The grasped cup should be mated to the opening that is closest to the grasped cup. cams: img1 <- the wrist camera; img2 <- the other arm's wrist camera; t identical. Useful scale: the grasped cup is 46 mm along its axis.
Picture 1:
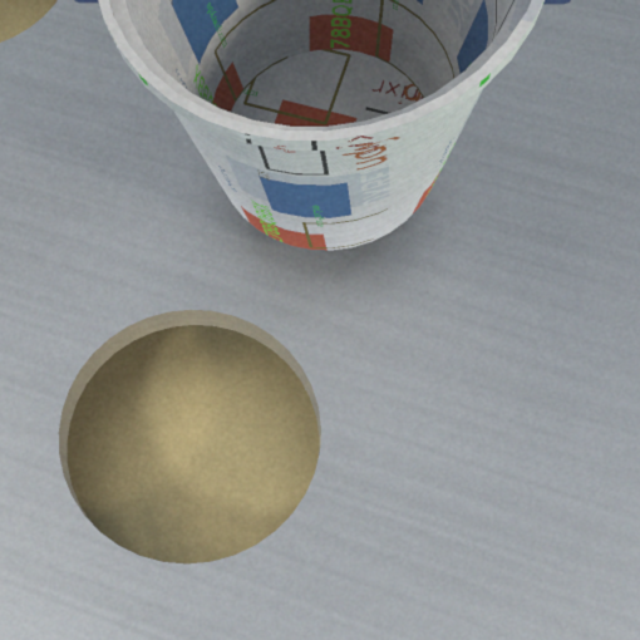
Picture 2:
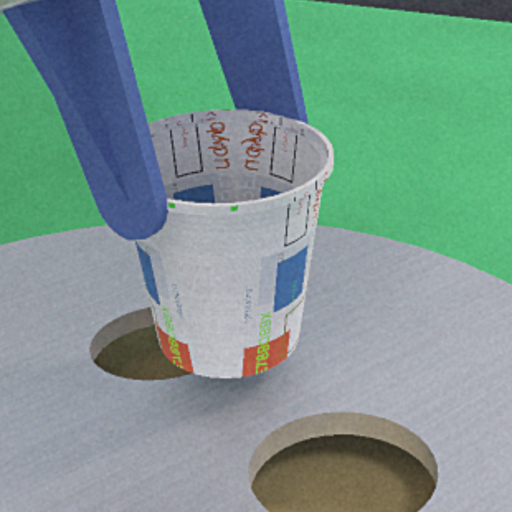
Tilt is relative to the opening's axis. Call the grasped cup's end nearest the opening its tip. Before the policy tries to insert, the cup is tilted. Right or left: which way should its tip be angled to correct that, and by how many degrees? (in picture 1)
Left, 3 degrees

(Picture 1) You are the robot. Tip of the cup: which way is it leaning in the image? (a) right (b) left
a

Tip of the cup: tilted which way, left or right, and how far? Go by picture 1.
3° to the right

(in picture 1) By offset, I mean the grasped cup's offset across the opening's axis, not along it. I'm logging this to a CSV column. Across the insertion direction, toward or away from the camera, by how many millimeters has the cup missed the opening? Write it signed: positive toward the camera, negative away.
22.2

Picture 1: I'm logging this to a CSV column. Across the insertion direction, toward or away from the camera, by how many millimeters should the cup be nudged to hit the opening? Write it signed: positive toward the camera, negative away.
-22.2

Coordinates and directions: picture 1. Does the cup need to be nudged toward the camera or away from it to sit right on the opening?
Away from it

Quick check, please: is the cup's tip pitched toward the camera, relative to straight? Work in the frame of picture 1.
No
